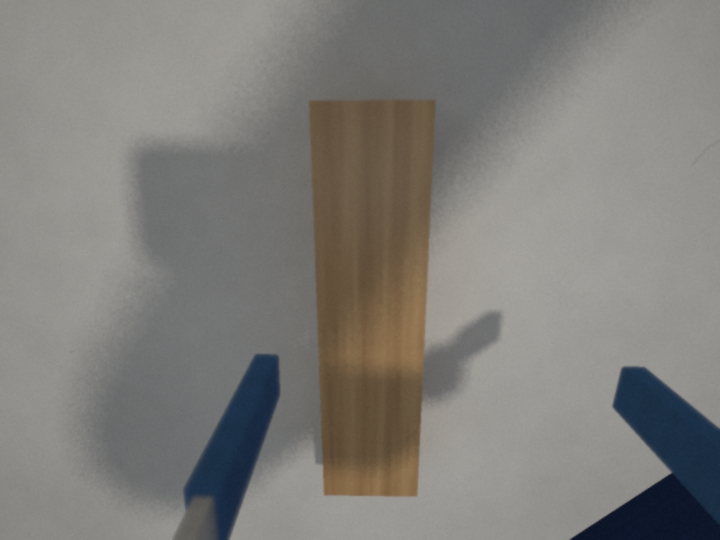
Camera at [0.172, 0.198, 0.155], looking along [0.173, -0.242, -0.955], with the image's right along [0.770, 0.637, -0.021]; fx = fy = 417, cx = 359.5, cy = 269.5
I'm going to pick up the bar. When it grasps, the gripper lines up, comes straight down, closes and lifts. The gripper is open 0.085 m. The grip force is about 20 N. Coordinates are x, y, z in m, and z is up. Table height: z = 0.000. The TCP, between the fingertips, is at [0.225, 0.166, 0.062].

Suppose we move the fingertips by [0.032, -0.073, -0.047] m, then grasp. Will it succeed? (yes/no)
yes
